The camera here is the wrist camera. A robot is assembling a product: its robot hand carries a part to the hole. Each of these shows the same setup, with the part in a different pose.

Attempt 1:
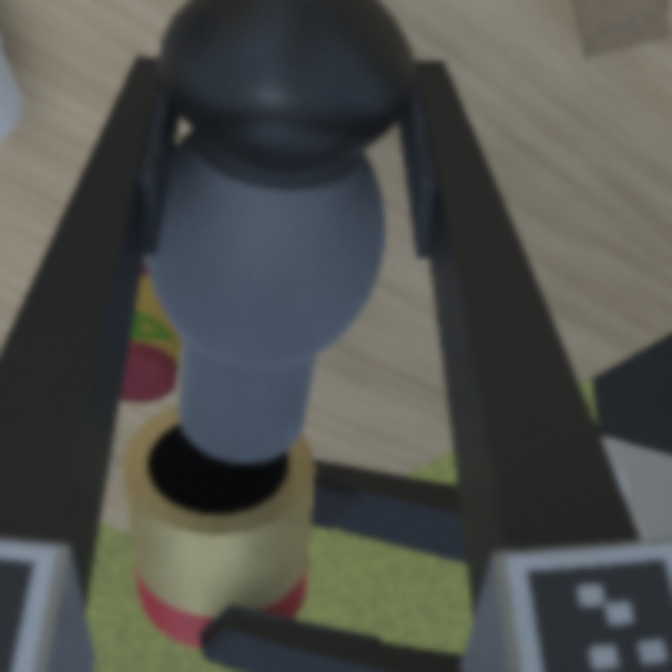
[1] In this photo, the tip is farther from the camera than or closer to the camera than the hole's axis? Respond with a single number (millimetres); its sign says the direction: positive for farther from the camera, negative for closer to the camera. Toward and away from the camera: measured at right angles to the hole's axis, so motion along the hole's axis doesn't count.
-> 4.3
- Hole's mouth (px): (217, 462)

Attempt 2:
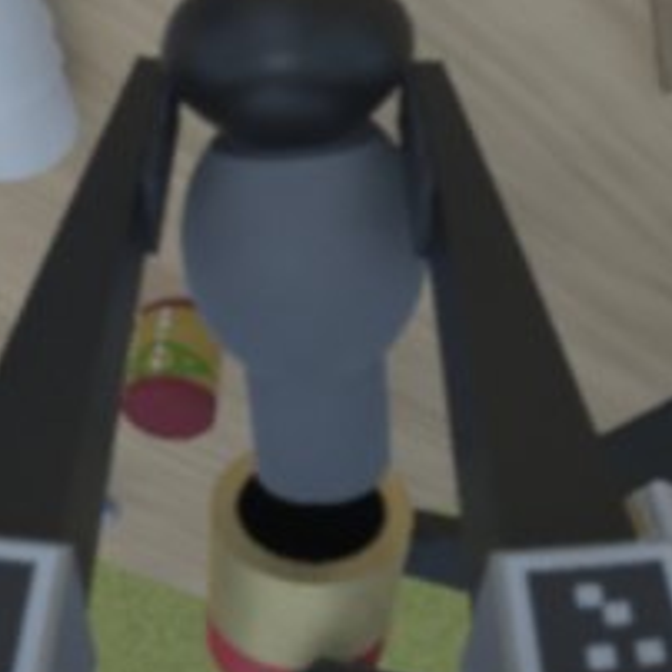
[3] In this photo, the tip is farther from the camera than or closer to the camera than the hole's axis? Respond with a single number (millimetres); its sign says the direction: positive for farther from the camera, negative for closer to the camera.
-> 2.3
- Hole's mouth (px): (311, 507)
